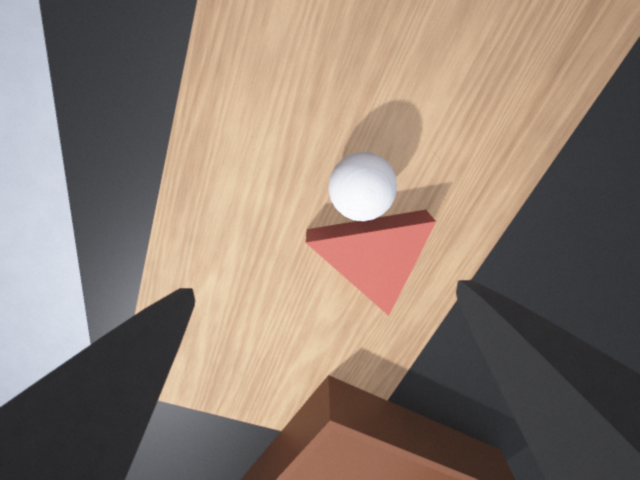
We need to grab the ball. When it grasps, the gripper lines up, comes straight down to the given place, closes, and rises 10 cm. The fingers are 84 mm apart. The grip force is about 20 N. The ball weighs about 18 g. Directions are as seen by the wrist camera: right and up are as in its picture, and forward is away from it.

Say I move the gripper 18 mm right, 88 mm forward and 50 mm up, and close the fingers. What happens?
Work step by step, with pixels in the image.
Open fingertips: (281, 183) and (425, 179)
Their height above the table: 14 mm
Way in: clear.
The fingers overlap it by 25 mm from their tips.
Width at the pads: 38 mm
Once gripped, the pads press on it head-on.
Weight: about 18 g
Center of mass: (362, 186), 2 mm horizontally from the middle of where it's gripped
The pads can hold that.
Answer: It's held firmly, and lifts cleanly.
